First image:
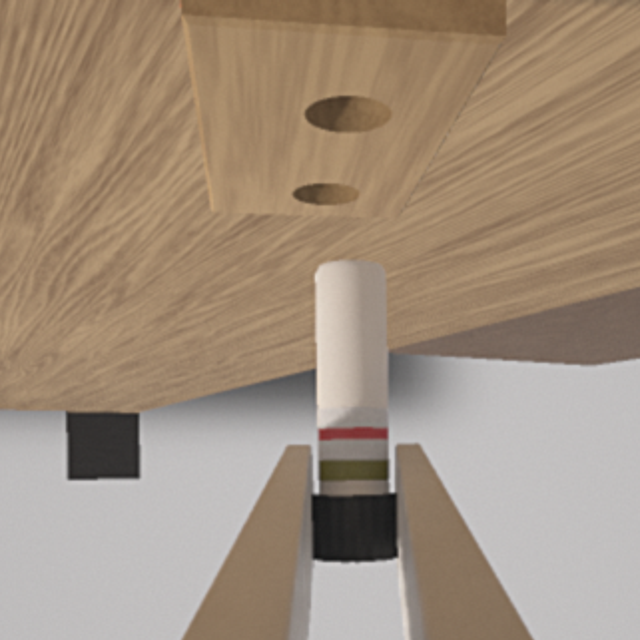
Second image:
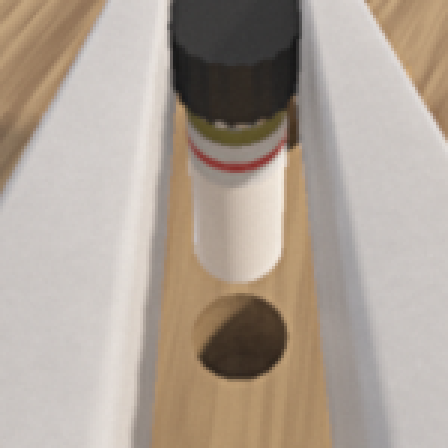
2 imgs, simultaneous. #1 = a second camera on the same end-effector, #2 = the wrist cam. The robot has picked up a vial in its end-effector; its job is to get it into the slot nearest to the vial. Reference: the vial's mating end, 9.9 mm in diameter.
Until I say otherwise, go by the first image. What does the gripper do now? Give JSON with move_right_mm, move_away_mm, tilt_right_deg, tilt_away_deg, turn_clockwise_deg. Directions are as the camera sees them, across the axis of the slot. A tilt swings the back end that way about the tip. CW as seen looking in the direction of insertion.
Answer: {"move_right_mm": 0.0, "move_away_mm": -0.2, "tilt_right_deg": 0, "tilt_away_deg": 0, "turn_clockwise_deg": 0}
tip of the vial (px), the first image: (350, 267)
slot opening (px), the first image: (348, 115)
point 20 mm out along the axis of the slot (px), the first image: (350, 259)
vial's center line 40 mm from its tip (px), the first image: (355, 552)
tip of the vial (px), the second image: (238, 247)
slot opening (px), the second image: (239, 336)
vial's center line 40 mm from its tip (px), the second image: (234, 18)
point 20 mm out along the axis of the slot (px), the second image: (238, 254)
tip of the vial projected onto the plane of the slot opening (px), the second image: (239, 334)
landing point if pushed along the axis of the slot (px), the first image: (348, 116)
